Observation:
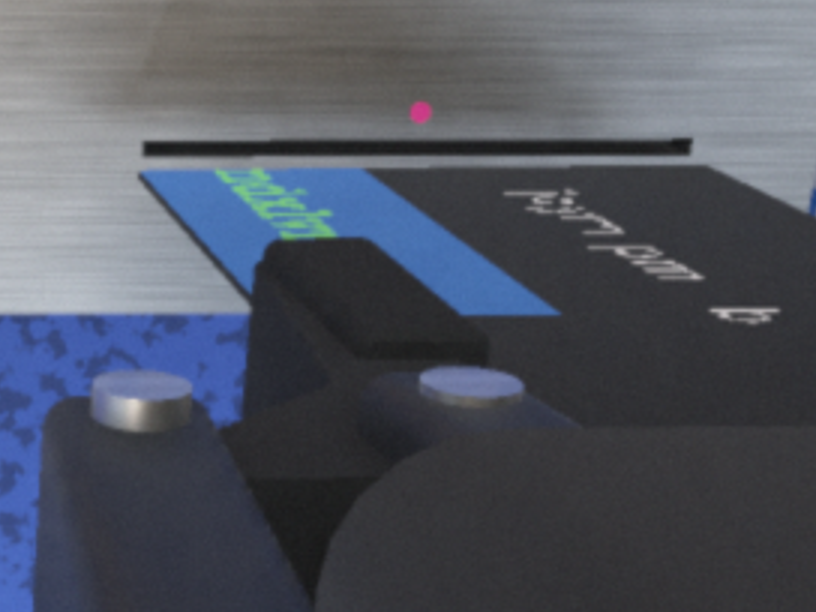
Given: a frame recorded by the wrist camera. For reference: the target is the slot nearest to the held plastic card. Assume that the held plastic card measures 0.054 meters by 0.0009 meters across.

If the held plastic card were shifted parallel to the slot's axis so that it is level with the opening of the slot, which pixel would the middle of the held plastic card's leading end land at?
[386, 147]

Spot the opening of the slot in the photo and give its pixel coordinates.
[415, 147]

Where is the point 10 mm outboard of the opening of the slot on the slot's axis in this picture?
[444, 168]

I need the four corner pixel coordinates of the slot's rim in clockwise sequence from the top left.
[149, 140], [686, 138], [683, 155], [148, 157]

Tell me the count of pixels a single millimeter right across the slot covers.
10.0

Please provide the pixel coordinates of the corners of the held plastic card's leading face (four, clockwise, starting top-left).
[153, 169], [689, 164], [688, 173], [152, 179]

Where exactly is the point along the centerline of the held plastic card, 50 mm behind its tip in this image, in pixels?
[637, 317]

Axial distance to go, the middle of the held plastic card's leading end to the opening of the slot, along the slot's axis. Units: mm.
12 mm

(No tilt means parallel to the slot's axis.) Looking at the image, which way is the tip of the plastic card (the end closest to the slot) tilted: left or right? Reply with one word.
left

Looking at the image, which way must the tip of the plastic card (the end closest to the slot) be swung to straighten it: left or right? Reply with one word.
right

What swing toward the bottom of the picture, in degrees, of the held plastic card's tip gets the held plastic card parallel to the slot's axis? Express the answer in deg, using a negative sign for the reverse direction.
1

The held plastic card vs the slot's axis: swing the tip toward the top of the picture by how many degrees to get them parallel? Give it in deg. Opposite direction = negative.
-1
